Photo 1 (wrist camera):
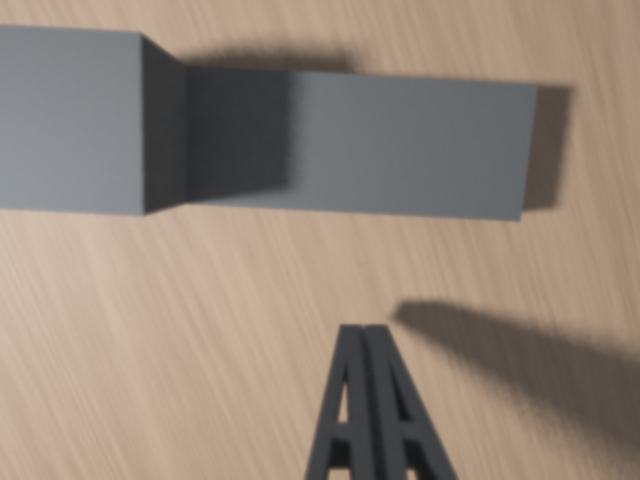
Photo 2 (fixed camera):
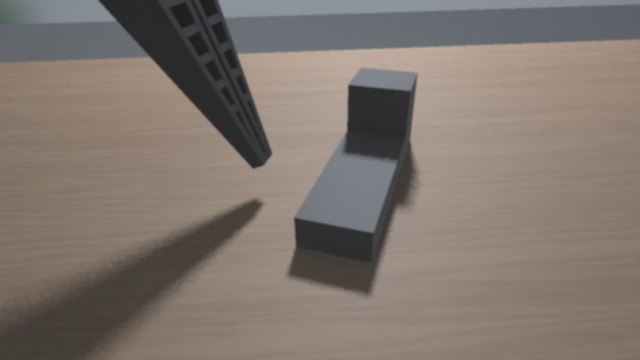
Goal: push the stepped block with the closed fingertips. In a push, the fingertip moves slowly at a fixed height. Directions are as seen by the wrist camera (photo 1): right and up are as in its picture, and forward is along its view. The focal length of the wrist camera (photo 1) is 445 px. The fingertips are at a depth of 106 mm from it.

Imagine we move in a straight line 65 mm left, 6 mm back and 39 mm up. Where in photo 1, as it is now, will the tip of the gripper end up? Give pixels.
[75, 165]

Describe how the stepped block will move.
It slides, and turns clockwise by about 10° (seen from above).

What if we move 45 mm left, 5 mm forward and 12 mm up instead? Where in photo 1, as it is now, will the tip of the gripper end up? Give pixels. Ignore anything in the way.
[179, 280]

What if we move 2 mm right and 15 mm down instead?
[372, 394]

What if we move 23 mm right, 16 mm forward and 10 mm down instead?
[443, 359]
